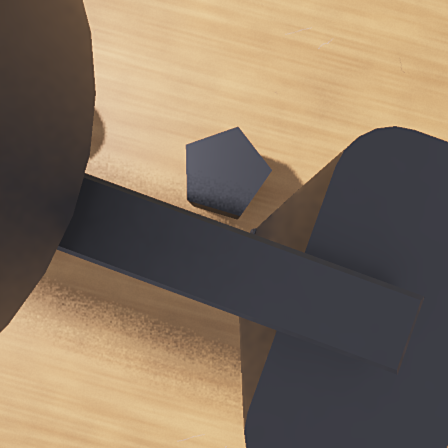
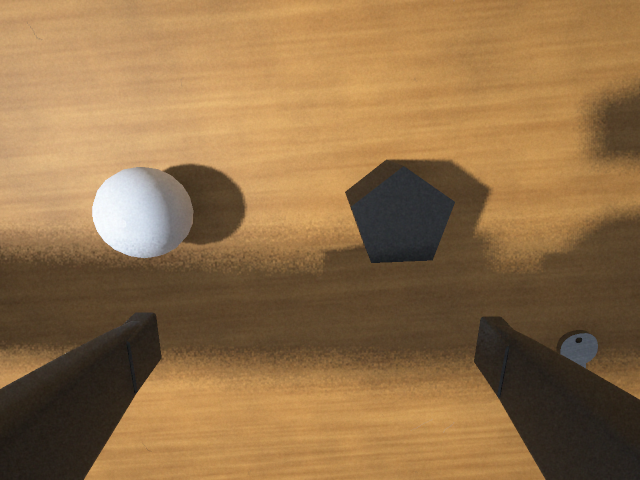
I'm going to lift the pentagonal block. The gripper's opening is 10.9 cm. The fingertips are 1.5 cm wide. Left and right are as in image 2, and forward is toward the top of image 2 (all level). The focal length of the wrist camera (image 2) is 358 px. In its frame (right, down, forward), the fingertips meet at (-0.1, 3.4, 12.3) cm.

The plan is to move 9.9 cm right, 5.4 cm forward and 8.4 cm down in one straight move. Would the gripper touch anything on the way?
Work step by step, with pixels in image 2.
Path of the gripper's tip: (318, 337) to (507, 161)
Height above the table: 8.1 cm to -0.4 cm
After 9.7 cm, a finger hits the pentagonal block at (348, 199).
Answer: Yes.
